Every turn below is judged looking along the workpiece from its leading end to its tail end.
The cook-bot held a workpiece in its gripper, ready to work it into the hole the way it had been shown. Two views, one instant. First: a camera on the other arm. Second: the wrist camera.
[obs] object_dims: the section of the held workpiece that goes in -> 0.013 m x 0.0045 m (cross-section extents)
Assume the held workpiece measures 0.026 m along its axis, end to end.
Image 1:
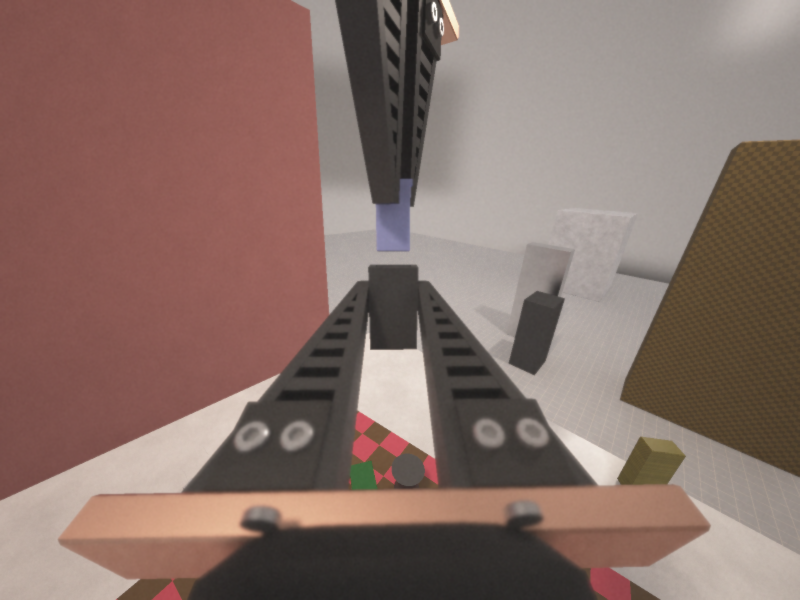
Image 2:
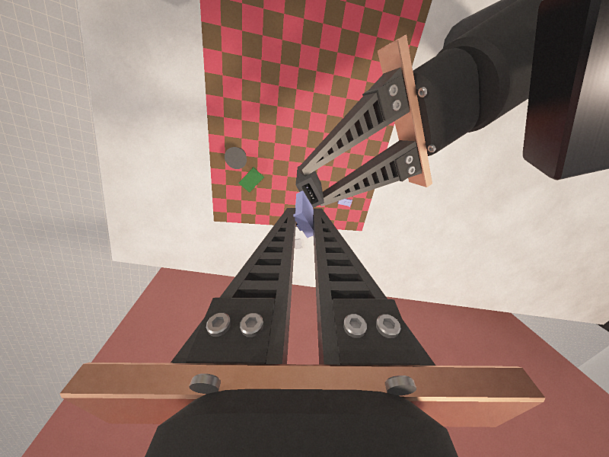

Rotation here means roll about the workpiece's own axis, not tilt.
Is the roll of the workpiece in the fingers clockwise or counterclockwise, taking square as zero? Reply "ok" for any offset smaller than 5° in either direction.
clockwise
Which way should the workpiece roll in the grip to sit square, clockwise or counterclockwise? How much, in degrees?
counterclockwise, 29°
